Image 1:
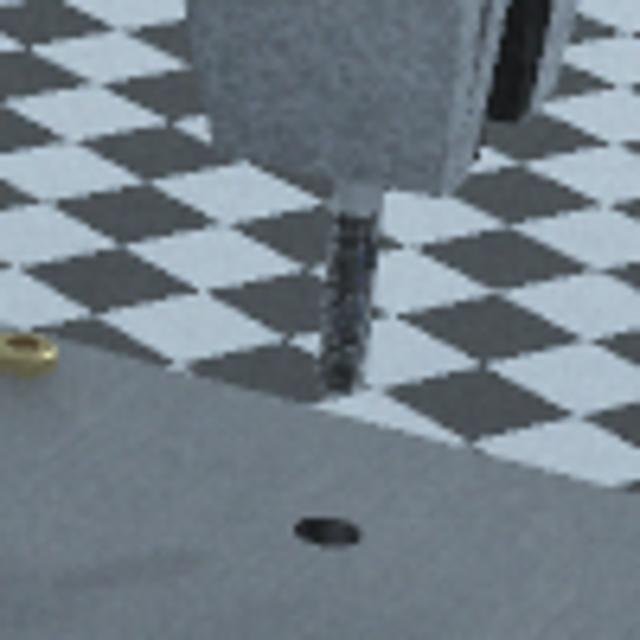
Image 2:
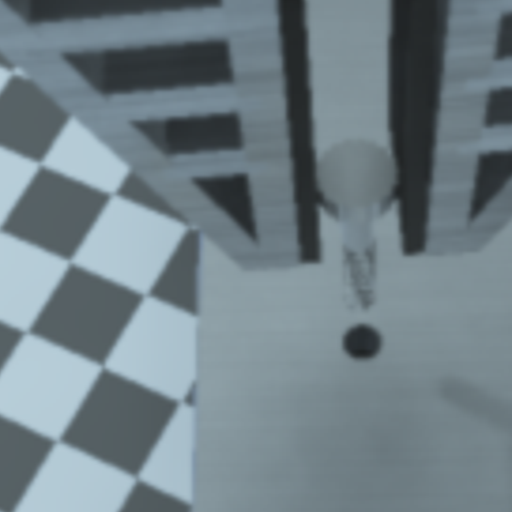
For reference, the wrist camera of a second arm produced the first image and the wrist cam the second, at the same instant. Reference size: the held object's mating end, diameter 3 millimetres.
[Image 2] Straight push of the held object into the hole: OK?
Yes. It's lined up and straight, so slide it straight in.

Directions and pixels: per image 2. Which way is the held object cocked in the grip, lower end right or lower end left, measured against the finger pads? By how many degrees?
0 degrees
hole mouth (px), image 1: (328, 531)
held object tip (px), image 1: (339, 387)
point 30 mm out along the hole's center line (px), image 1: (370, 69)
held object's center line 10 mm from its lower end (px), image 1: (355, 233)
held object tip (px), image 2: (359, 299)
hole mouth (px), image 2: (362, 342)
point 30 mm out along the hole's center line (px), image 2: (358, 185)
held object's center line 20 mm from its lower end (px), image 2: (356, 188)
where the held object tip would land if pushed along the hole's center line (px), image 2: (360, 343)
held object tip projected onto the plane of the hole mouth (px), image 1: (326, 530)

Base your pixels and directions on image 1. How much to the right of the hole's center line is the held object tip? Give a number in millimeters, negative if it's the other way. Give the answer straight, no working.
-0.1
